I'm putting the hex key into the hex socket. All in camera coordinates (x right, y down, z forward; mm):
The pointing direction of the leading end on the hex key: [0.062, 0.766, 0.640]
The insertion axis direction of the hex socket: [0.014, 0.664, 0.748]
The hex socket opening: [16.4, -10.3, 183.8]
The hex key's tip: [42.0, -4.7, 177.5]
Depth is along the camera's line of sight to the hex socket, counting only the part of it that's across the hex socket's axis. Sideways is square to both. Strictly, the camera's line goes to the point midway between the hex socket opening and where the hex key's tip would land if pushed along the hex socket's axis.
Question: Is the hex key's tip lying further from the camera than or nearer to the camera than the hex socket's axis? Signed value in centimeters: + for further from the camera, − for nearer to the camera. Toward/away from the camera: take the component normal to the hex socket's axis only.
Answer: -0.3

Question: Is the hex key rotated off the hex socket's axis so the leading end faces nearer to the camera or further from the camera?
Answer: Nearer

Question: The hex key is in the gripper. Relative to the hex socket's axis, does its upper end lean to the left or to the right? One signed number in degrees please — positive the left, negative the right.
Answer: 5

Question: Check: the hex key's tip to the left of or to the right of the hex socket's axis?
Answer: Right
